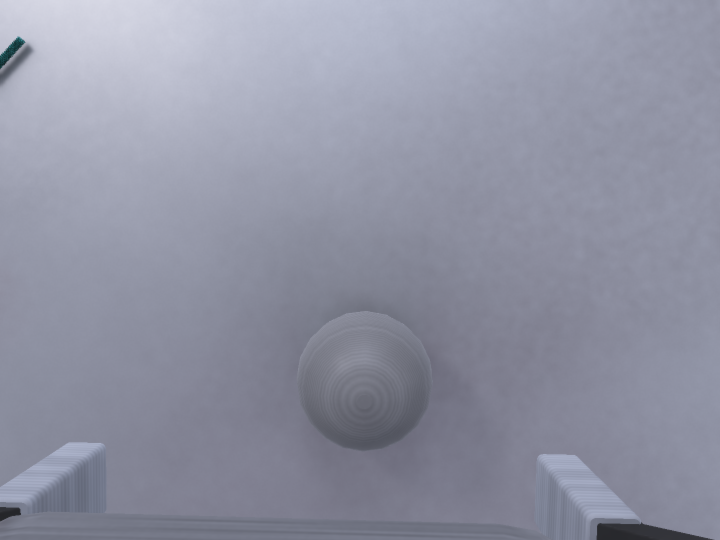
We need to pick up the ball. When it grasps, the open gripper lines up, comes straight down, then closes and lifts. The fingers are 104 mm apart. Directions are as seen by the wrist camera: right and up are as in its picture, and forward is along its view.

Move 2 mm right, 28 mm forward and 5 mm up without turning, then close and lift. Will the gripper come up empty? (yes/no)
yes

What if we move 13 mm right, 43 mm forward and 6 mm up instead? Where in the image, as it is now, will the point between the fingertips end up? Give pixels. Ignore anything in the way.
(368, 404)

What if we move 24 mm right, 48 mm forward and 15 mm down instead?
(401, 460)

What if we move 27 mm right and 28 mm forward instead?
(417, 437)
